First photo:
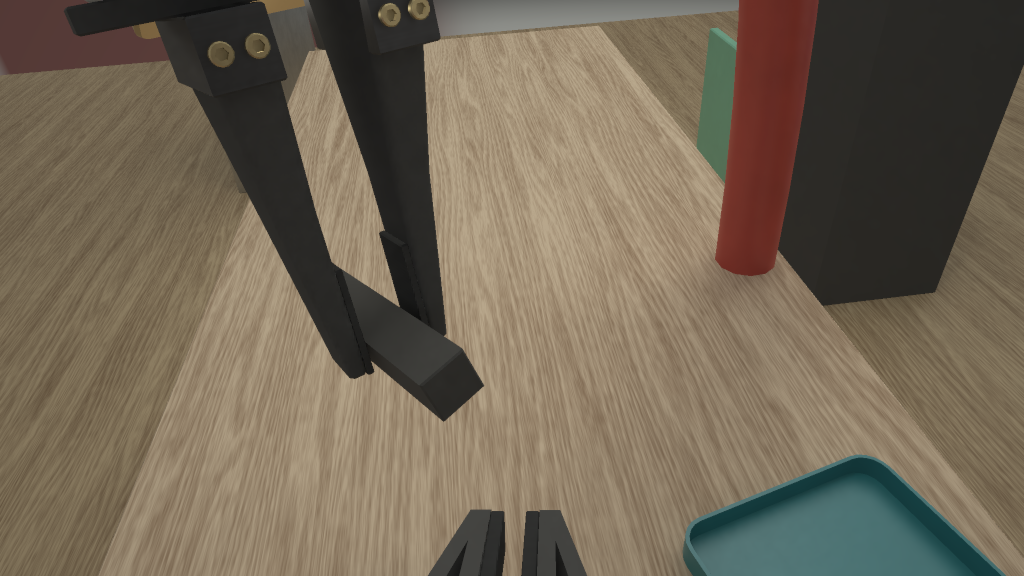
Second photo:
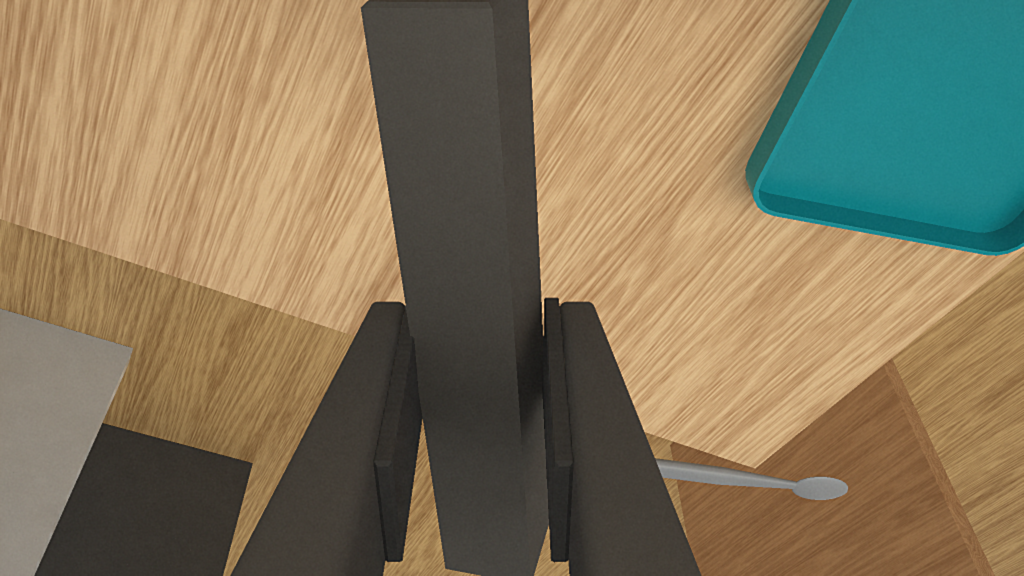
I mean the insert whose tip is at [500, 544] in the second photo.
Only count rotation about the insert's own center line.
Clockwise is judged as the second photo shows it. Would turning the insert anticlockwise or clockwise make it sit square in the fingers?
Anticlockwise
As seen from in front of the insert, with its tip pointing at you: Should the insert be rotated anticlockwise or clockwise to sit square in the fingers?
Clockwise
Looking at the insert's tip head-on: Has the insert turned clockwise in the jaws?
No
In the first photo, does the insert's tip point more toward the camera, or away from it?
Toward
